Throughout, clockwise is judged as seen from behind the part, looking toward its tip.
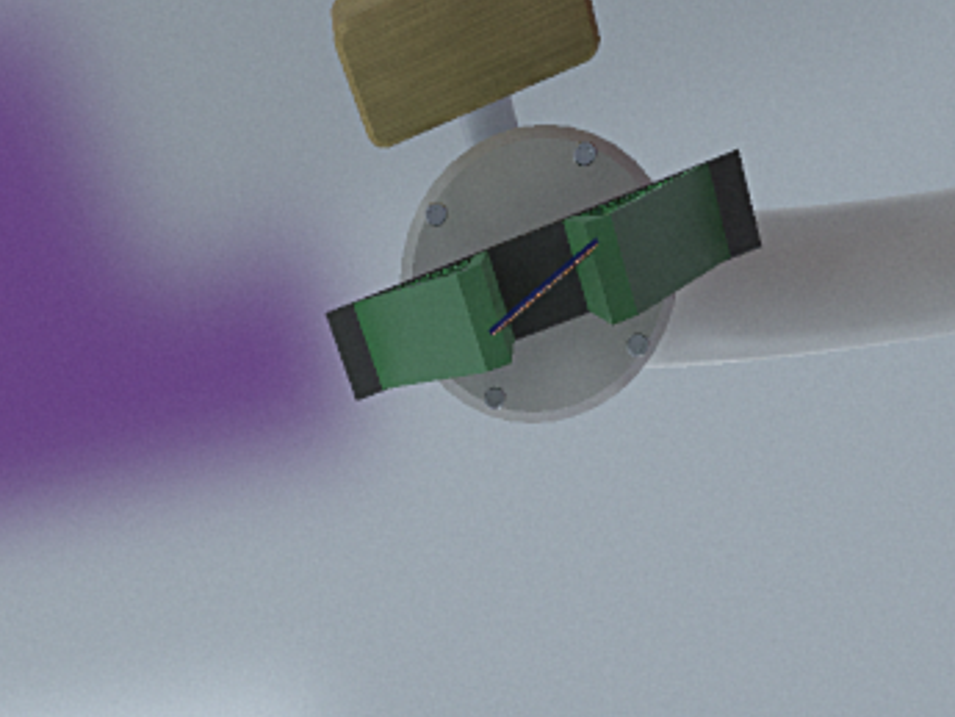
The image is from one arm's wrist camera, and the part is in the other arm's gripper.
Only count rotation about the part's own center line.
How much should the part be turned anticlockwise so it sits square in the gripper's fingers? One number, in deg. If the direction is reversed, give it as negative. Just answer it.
20

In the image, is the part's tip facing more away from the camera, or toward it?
toward
